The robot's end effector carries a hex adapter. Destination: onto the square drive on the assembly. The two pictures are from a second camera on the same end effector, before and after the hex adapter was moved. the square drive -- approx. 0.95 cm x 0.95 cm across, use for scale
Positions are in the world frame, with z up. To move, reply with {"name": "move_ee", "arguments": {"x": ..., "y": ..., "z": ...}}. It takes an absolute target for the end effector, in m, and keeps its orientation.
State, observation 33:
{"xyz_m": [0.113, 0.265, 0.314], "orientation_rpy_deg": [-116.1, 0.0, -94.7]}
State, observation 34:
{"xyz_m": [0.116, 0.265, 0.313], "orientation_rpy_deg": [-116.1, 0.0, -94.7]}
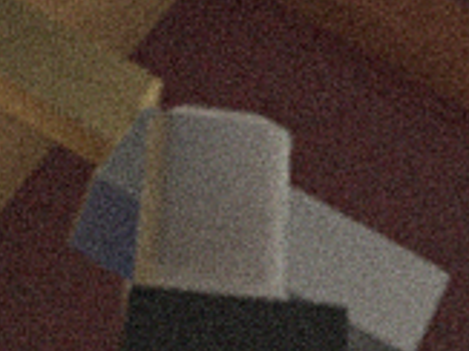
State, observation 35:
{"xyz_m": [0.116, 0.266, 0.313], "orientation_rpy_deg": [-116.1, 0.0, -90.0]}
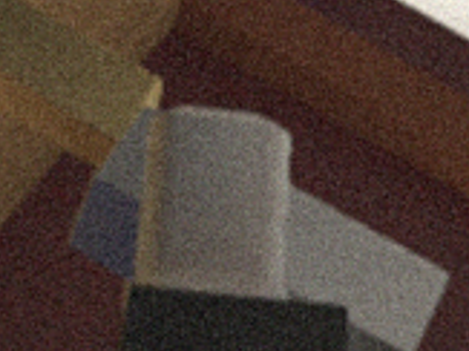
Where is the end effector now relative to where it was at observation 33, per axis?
[0.003, 0.001, -0.001]

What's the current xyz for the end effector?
[0.116, 0.266, 0.313]

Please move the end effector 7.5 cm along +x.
{"name": "move_ee", "arguments": {"x": 0.191, "y": 0.266, "z": 0.313}}
